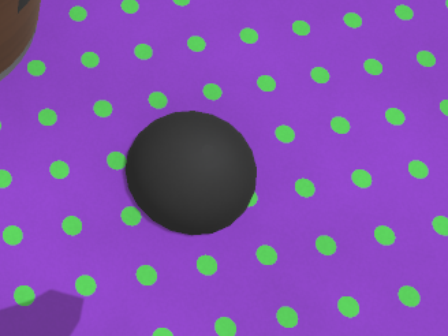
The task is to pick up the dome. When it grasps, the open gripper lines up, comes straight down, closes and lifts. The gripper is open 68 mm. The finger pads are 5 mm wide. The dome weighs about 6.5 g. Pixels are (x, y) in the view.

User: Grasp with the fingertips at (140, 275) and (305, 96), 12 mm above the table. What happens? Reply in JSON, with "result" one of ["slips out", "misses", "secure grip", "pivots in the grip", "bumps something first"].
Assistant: {"result": "slips out"}
